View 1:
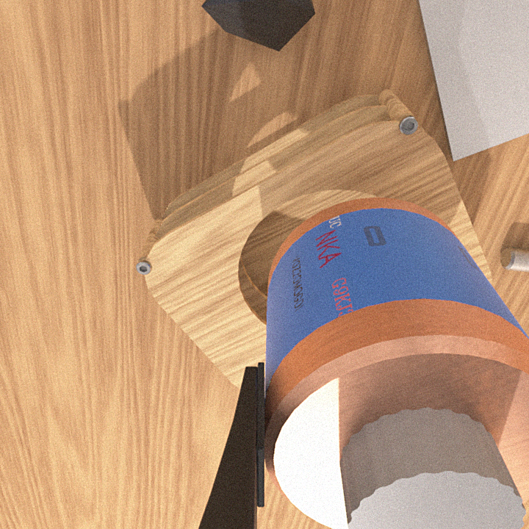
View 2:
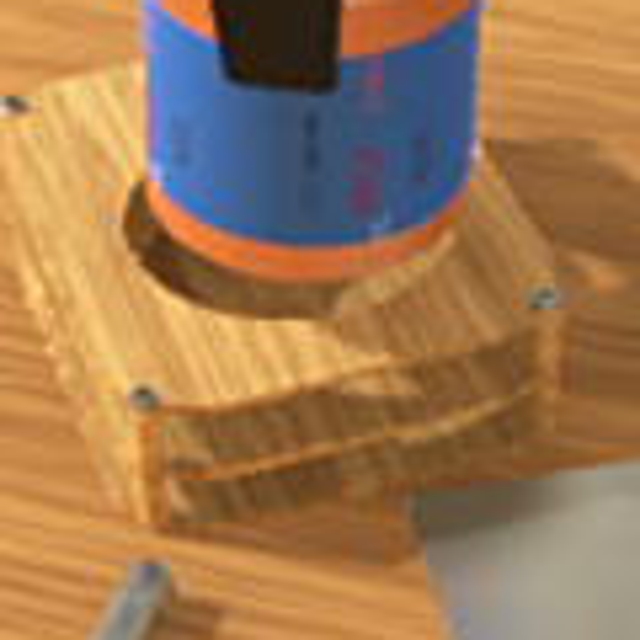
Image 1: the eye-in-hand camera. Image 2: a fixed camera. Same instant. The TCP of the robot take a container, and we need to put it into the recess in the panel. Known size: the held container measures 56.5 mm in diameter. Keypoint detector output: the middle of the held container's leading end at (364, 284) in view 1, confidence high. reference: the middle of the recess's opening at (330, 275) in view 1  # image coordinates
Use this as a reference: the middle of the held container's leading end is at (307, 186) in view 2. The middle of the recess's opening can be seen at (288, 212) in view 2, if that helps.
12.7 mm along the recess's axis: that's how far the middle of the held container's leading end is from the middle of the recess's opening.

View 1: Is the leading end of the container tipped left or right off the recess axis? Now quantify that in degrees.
Right, 0.3 degrees
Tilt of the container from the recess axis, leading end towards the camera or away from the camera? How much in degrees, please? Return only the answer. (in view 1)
Away, 3.2 degrees
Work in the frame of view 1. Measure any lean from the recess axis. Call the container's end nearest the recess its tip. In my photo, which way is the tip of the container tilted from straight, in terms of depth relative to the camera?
Away from the camera
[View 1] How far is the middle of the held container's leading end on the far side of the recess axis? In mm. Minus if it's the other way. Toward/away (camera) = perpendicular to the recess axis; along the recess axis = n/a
-3
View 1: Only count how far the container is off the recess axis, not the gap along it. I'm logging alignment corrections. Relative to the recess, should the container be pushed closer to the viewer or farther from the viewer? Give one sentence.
It should be pushed farther from the viewer.
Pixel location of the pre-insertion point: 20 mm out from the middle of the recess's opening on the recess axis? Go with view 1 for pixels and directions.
(339, 315)
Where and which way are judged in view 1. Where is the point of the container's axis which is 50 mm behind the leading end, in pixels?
(404, 421)
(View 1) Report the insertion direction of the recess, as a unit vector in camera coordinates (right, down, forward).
[0.00, -0.56, 0.83]
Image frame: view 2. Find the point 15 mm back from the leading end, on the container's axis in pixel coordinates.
(308, 117)
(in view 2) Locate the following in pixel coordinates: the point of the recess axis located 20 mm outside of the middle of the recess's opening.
(283, 123)
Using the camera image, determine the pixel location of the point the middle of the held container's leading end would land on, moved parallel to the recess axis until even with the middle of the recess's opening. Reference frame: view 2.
(310, 243)
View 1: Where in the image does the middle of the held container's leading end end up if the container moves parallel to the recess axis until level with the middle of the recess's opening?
(357, 260)
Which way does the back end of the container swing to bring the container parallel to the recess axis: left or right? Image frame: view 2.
Left
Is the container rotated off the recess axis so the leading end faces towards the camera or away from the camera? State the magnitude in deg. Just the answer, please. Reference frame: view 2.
Towards, 0.5 degrees
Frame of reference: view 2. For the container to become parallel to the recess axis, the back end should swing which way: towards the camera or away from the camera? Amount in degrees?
Towards, 0.5 degrees
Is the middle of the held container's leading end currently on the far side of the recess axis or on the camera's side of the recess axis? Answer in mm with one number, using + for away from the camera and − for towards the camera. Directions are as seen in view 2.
-9
